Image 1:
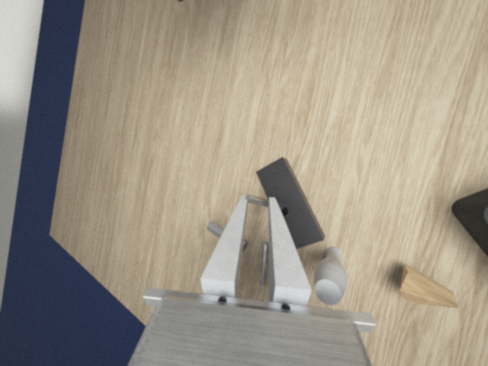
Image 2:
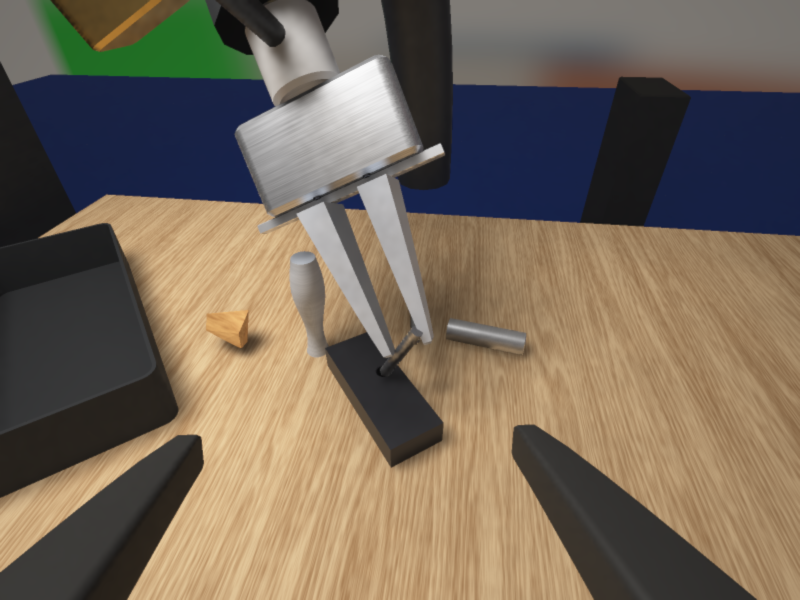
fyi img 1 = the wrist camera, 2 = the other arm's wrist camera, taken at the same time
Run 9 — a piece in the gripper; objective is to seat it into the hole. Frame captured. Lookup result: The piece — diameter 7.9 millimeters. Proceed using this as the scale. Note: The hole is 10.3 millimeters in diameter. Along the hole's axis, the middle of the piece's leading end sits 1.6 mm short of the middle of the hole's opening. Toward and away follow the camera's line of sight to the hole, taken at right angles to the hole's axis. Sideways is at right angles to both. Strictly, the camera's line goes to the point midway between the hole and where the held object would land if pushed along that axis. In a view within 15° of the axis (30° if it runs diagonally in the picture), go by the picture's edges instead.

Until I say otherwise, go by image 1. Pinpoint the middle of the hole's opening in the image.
(283, 211)
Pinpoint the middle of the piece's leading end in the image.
(283, 207)
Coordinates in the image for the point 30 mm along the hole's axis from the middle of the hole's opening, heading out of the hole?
(275, 214)
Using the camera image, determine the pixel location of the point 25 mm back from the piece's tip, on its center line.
(268, 203)
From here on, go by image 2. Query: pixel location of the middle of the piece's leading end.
(382, 374)
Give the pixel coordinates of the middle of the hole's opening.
(383, 371)
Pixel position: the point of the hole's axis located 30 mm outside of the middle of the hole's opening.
(382, 340)
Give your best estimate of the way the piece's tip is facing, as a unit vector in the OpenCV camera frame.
[-0.41, 0.60, 0.69]
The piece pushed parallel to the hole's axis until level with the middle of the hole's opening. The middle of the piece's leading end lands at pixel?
(382, 376)
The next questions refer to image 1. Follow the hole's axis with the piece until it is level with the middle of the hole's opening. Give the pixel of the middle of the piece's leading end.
(284, 207)
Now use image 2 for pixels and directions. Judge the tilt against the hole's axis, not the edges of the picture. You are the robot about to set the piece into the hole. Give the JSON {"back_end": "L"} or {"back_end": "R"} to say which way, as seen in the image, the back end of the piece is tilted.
{"back_end": "R"}
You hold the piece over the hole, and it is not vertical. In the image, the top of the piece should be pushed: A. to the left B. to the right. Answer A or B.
A
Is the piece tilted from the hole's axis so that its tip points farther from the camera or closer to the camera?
farther
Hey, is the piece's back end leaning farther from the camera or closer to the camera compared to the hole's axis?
closer
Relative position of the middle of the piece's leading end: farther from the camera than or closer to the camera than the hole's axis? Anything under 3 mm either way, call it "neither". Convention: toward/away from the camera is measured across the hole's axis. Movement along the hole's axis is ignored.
closer
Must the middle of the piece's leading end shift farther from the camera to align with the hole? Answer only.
yes
